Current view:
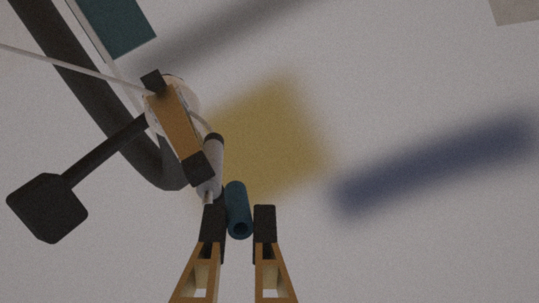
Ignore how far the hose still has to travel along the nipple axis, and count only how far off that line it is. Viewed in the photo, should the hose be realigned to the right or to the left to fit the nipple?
Left
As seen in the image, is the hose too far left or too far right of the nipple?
Too far right
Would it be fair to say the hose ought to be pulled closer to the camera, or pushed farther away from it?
pushed
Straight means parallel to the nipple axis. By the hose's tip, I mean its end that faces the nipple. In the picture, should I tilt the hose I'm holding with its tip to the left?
No
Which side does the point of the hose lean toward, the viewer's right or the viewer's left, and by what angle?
The viewer's left, 3°
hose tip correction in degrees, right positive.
3
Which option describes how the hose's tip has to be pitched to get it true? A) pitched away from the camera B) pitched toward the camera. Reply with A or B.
B
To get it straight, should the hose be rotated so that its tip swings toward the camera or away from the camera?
Toward the camera
